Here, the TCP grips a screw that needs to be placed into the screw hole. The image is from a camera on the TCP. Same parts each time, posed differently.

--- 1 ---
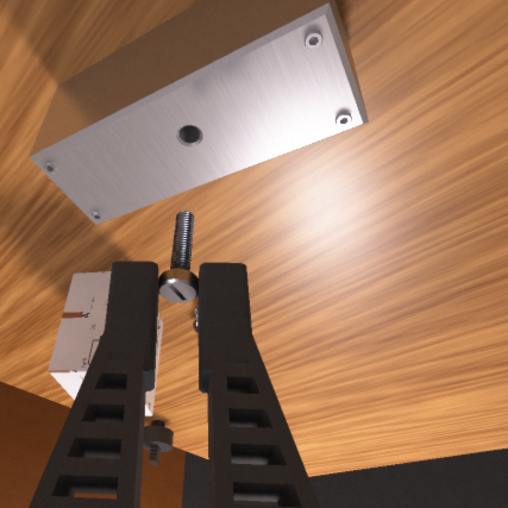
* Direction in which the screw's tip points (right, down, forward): [0.12, -0.80, 0.59]

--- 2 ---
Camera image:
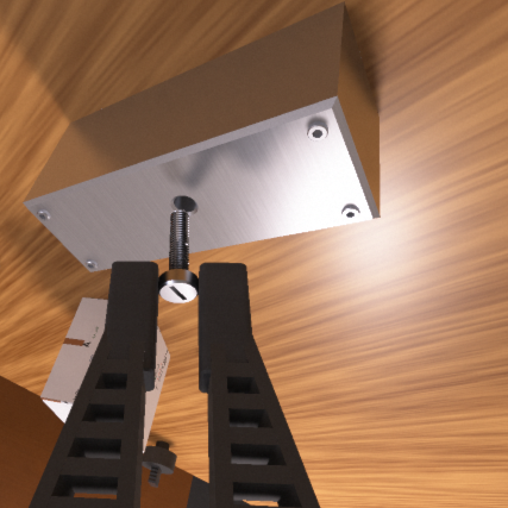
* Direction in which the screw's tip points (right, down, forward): [0.05, -0.81, 0.58]

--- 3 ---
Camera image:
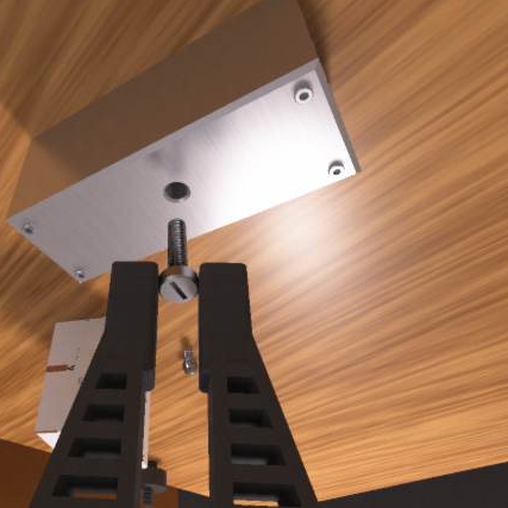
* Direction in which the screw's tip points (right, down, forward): [0.02, -0.69, 0.72]

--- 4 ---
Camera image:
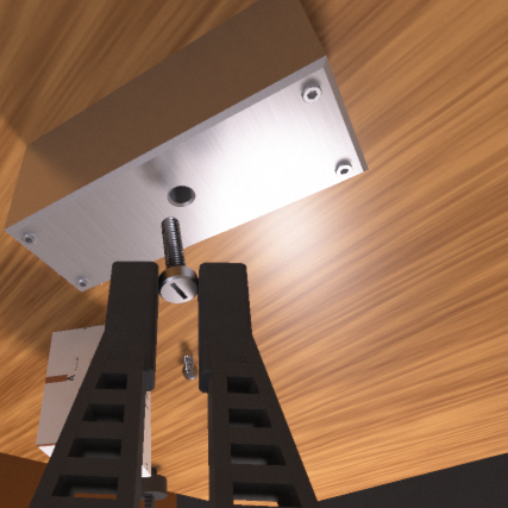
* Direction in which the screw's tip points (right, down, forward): [-0.06, -0.71, 0.70]

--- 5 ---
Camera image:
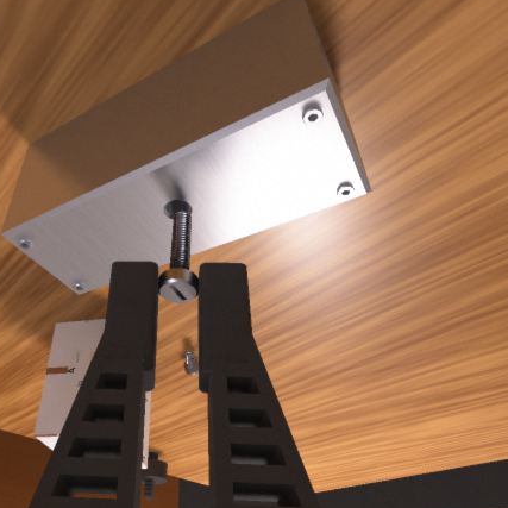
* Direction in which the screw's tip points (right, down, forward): [0.09, -0.79, 0.61]

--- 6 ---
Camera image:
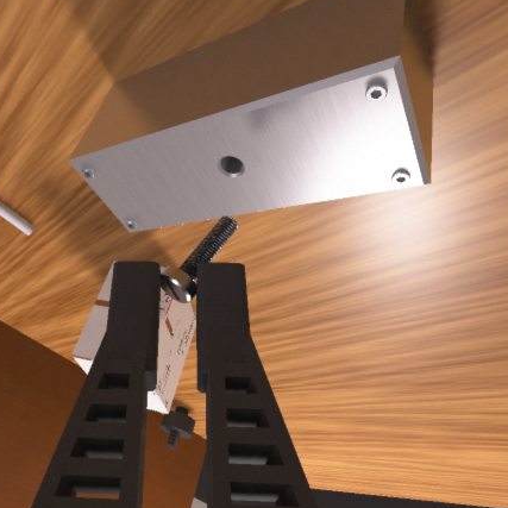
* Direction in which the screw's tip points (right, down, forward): [0.61, -0.70, 0.37]
